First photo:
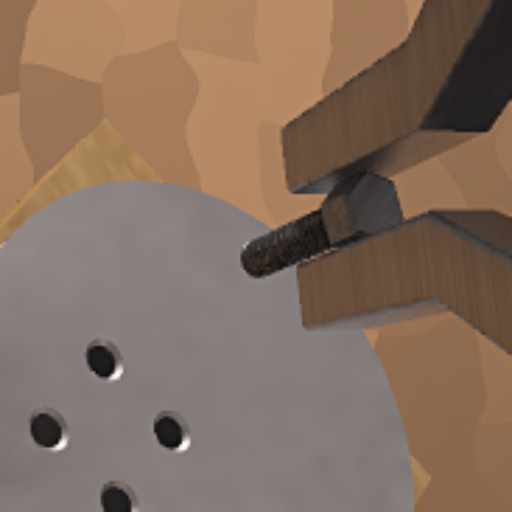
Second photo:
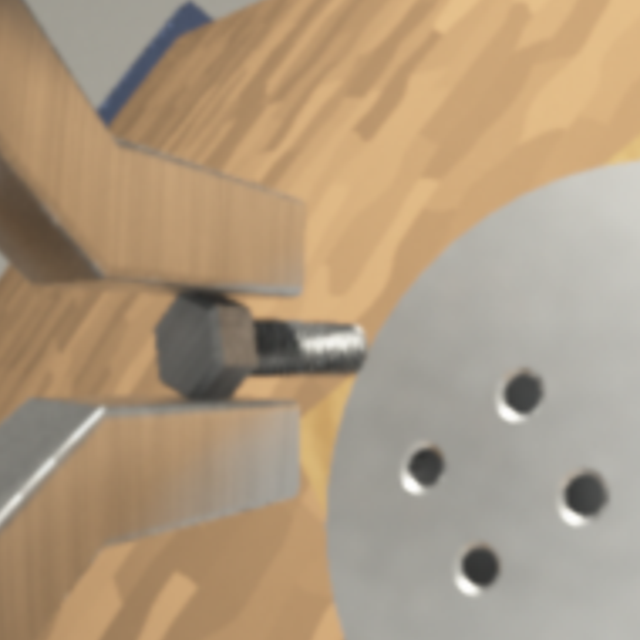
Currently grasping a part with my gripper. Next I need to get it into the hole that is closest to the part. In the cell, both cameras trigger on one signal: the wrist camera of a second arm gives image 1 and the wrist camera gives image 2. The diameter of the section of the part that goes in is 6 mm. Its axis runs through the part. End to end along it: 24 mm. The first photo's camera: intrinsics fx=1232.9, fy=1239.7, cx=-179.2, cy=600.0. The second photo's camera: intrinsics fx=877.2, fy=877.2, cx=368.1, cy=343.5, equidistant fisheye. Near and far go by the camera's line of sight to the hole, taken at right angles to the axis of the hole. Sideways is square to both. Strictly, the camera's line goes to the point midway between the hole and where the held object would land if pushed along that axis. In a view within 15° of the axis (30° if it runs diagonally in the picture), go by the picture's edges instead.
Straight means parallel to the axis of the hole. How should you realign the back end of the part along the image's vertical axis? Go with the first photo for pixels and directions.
Tilt it up
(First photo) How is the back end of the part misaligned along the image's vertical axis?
Tilted down
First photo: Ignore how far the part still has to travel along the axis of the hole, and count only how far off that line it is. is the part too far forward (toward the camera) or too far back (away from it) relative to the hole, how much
too far forward, 2.5 mm
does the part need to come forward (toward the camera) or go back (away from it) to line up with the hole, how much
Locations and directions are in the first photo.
back, 2.5 mm
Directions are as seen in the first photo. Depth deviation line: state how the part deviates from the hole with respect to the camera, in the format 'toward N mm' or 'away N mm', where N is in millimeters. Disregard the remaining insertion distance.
toward 2.5 mm
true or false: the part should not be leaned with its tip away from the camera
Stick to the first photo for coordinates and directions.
true
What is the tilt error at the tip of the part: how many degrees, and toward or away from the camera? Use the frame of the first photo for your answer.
7° away from the camera
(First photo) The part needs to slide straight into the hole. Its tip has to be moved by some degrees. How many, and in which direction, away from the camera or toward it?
7 degrees, toward the camera.
